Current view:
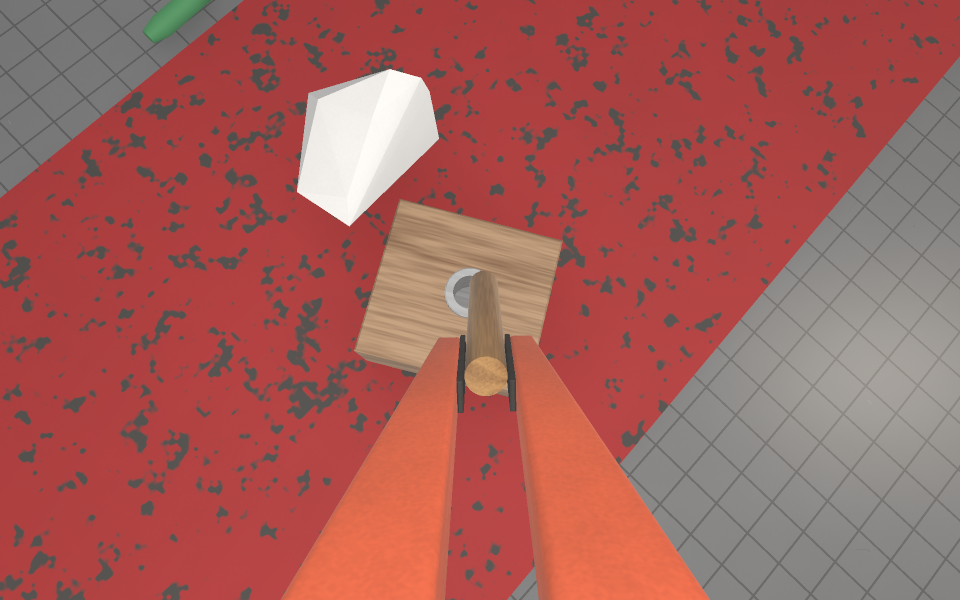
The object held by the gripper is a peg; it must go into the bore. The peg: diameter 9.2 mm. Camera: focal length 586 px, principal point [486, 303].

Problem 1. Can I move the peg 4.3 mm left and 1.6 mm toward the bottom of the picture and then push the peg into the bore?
Not yet. Tilt the peg's tail end 2.1 degrees right and 29.7 degrees toward the top of the picture, pivoting on its tip. Then make that move, and push it straight in.

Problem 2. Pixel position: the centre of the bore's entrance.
[470, 292]

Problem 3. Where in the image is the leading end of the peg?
[483, 284]

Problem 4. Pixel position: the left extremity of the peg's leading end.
[469, 283]

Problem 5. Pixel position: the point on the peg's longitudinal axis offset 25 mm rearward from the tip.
[484, 308]

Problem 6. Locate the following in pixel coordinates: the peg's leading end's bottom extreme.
[483, 297]

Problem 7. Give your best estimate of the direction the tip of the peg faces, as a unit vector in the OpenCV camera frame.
[-0.01, -0.31, 0.95]

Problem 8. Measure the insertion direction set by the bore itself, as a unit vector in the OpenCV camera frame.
[-0.06, 0.20, 0.98]

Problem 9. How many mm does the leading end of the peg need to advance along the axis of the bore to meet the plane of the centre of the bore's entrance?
Hard to tell when looking along the axis: roughly 0 to 9 mm. A side view would help.

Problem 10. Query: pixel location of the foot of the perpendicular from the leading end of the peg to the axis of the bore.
[470, 288]

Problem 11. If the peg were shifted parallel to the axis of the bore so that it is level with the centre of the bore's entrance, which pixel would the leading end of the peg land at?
[482, 287]

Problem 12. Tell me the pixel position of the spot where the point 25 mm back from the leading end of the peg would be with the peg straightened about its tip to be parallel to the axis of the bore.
[488, 263]
